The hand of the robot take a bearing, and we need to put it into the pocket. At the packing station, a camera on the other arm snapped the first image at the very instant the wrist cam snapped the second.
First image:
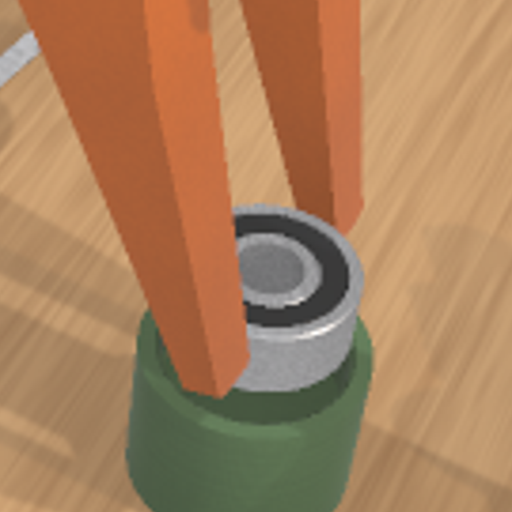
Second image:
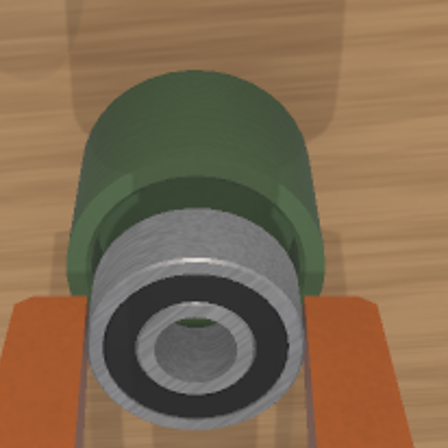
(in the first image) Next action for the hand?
It's lined up and straight, so slide it straight in.
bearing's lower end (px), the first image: (260, 322)
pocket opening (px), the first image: (256, 347)
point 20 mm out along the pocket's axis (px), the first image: (276, 226)
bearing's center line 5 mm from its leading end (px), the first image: (265, 292)
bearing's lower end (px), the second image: (195, 297)
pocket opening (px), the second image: (195, 272)
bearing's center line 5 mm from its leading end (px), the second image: (195, 326)
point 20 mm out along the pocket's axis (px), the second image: (195, 395)
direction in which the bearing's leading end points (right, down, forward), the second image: [0.00, -0.60, 0.80]
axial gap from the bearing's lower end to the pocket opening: 4.4 mm
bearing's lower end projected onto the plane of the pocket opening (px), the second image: (195, 272)
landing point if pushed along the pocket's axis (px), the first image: (256, 347)
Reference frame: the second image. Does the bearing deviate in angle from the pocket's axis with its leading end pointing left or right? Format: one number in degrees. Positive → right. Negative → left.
0
